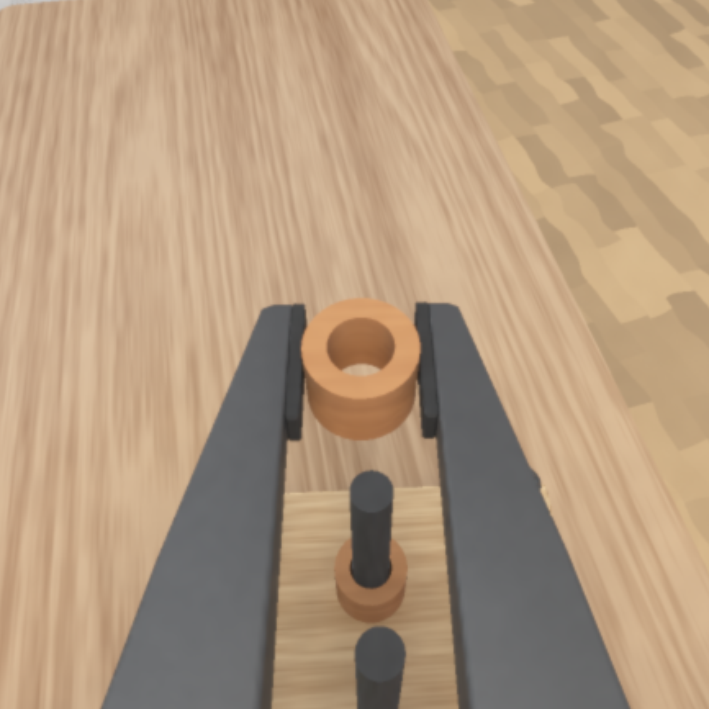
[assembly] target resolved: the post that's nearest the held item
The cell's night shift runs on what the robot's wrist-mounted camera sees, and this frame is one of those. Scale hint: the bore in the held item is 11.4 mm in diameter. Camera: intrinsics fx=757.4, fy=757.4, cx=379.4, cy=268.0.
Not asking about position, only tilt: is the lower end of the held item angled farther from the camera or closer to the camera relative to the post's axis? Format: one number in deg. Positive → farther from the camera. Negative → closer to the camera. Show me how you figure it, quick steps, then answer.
If it were straight, the held item would be seen about 32° from end-on
It's seen about 29° from end-on
Its upper end leans 32 - 29 = 3° closer to the camera, so its lower end points farther from the camera
So: 3
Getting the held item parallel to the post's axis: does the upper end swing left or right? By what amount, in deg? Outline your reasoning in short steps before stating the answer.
Lower end at (361, 391)
10 mm back along its center line: (361, 362)
If it were straight, that would be at (361, 360)
The difference has a component of 0.1 px left
At about 5.85 px/mm, that's 0.1 / 5.85 = 0.0 mm
Its upper end leans asin(0.0 / 10) = 0° that way
So: 0 degrees
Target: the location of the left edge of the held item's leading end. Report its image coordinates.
(307, 391)
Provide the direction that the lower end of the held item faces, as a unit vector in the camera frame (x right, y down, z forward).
[-0.01, 0.62, 0.79]
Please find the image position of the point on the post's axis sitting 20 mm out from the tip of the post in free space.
(371, 447)
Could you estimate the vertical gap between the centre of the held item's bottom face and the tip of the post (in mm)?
40.4 mm
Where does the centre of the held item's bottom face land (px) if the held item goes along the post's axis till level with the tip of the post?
(362, 488)
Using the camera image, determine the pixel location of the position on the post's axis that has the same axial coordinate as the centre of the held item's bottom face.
(372, 393)
